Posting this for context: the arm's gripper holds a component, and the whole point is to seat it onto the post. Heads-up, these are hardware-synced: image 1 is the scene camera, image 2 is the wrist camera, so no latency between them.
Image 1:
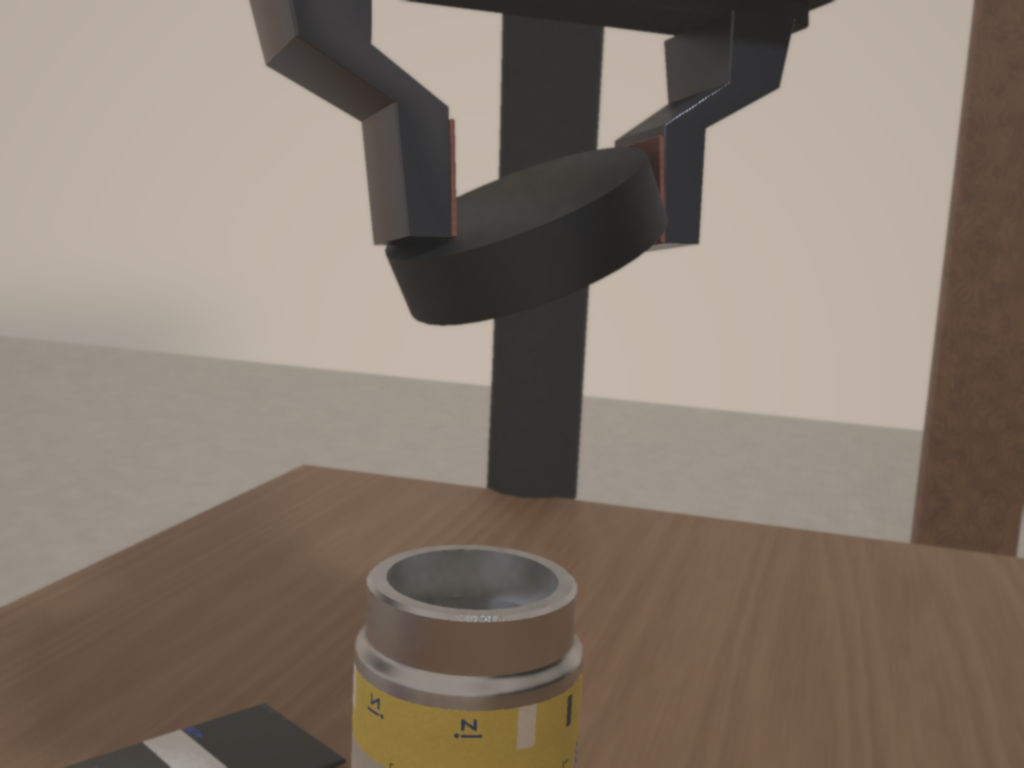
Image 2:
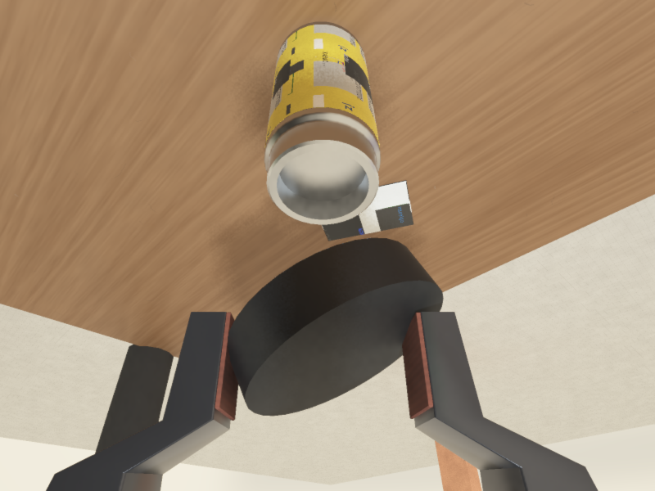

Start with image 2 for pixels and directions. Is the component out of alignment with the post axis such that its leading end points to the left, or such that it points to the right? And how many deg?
left, 26°

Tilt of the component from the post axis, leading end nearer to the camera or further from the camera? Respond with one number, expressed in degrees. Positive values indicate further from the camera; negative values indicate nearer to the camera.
0

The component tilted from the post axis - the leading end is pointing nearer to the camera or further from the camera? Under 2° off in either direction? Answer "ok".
ok

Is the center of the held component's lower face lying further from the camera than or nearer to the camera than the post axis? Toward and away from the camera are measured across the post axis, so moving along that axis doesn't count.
nearer

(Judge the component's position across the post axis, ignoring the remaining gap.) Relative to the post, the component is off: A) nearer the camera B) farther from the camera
A
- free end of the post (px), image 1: (472, 577)
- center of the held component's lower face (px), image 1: (537, 263)
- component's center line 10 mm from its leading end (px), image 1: (520, 217)
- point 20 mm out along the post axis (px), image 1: (476, 493)
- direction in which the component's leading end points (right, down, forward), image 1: [0.34, 0.87, 0.35]
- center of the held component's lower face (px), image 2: (326, 311)
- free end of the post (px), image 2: (322, 188)
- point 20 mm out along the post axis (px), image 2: (323, 222)
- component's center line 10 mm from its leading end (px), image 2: (344, 342)
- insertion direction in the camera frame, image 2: [-0.02, -0.77, 0.63]
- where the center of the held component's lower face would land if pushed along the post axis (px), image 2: (323, 142)
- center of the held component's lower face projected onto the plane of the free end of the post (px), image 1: (518, 613)

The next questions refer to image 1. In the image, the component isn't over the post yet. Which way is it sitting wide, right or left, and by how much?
Right, 11 mm
